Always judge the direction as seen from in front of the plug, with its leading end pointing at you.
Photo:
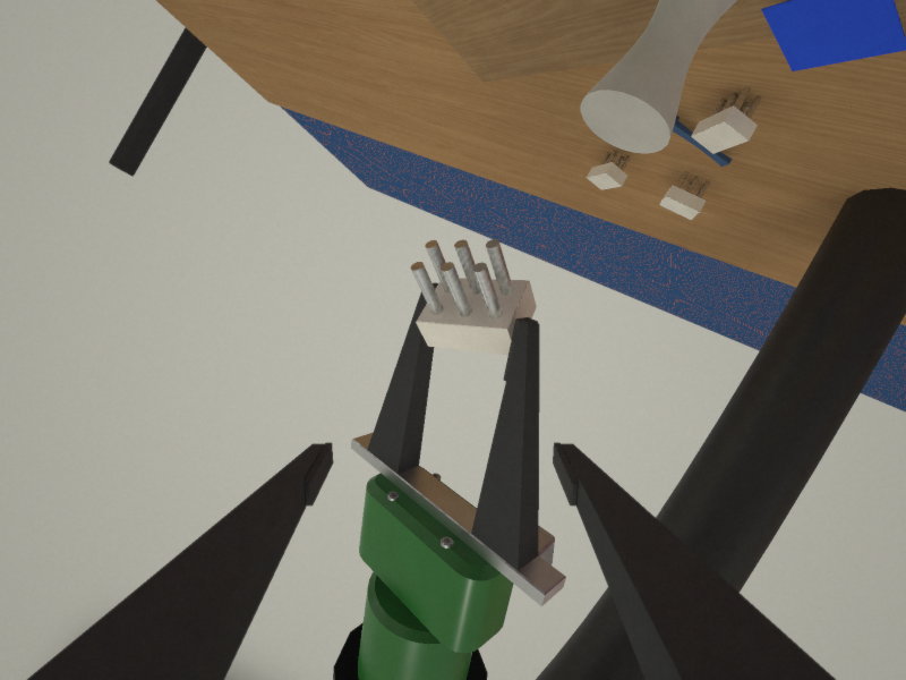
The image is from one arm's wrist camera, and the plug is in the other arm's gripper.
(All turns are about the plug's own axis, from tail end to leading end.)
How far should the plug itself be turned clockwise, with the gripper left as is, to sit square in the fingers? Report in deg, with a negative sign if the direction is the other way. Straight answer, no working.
19

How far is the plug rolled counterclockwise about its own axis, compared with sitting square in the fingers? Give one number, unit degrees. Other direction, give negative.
19
